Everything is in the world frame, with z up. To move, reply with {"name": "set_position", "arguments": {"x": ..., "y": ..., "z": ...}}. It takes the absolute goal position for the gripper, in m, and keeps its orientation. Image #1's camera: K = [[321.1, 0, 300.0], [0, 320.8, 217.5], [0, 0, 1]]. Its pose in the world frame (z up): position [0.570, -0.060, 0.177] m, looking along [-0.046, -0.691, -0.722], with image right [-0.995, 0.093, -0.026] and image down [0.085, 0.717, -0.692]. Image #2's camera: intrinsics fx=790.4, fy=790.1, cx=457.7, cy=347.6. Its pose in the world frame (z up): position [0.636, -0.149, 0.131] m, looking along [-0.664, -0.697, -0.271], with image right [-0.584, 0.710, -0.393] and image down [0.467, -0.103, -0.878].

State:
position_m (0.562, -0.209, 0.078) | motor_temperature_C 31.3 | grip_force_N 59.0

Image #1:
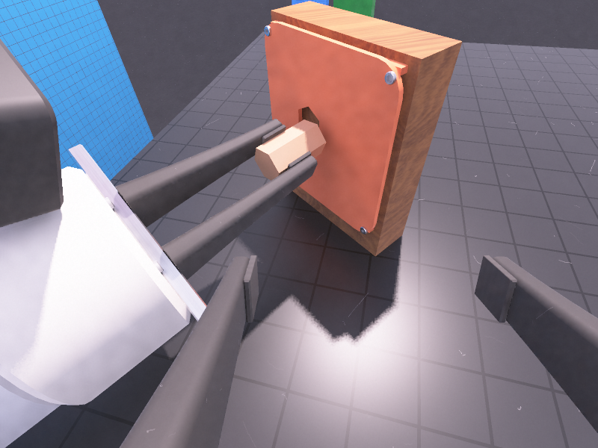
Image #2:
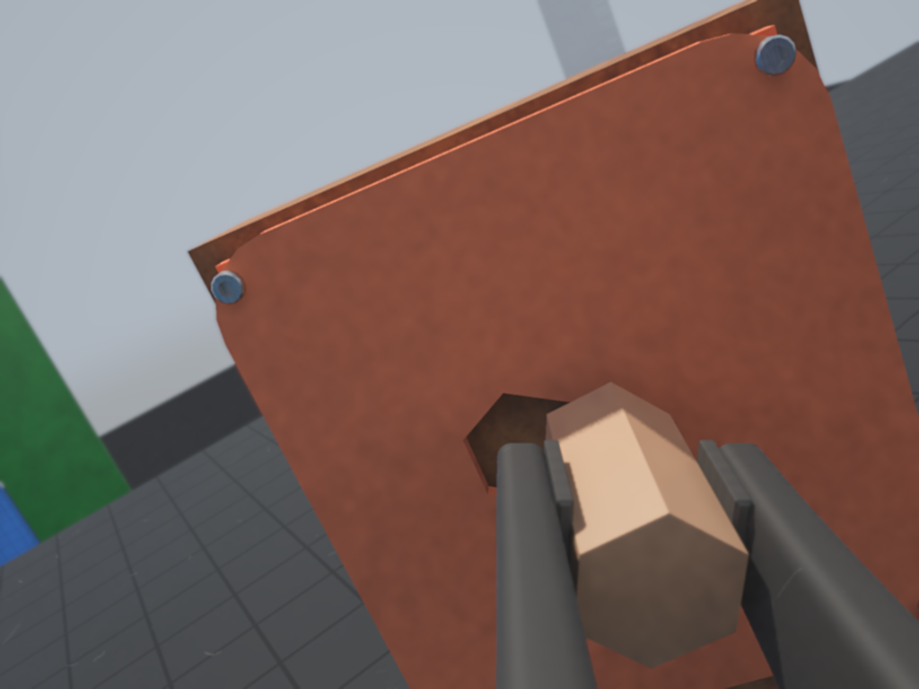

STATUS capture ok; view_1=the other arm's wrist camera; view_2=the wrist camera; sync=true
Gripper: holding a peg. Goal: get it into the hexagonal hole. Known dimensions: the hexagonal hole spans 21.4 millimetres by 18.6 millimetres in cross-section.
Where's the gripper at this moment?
(0.562, -0.209, 0.078)
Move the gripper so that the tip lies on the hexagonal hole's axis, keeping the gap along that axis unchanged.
{"name": "set_position", "arguments": {"x": 0.569, "y": -0.219, "z": 0.078}}
